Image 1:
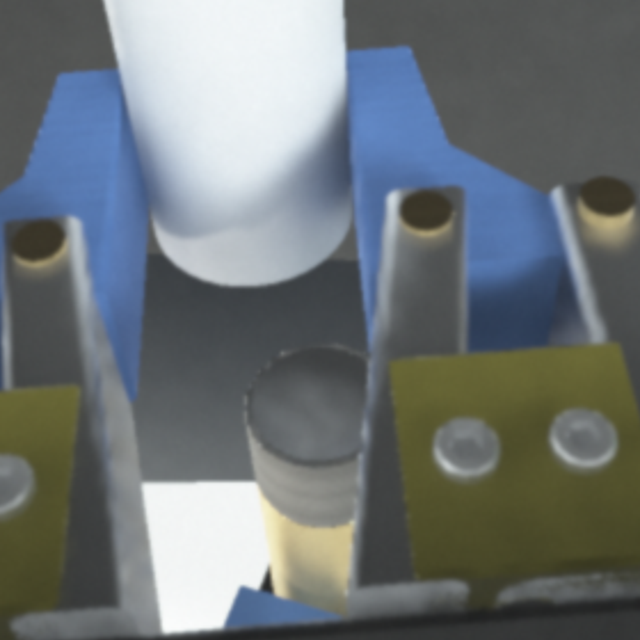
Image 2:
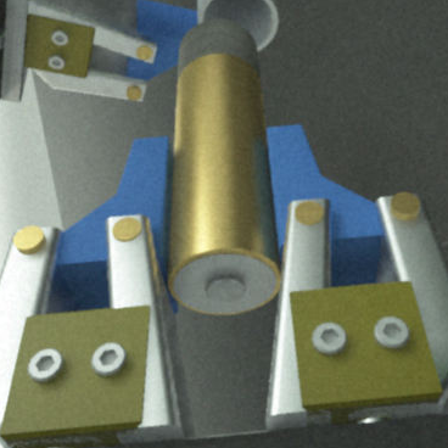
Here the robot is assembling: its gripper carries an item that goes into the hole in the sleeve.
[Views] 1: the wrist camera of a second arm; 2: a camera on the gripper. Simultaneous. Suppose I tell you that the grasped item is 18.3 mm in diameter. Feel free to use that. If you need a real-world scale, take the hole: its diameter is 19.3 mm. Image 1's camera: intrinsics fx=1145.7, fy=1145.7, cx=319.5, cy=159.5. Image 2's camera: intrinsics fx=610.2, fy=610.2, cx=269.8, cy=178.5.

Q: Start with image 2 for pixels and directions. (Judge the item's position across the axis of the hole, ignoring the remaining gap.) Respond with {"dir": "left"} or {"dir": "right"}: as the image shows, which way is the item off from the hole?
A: {"dir": "left"}

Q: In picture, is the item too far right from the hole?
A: No

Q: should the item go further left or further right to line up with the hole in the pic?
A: further right

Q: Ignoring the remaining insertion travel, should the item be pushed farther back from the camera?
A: Yes.

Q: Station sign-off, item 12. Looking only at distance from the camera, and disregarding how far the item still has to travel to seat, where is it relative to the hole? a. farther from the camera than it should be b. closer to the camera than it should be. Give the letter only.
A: b

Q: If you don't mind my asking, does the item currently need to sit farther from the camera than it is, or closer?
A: farther
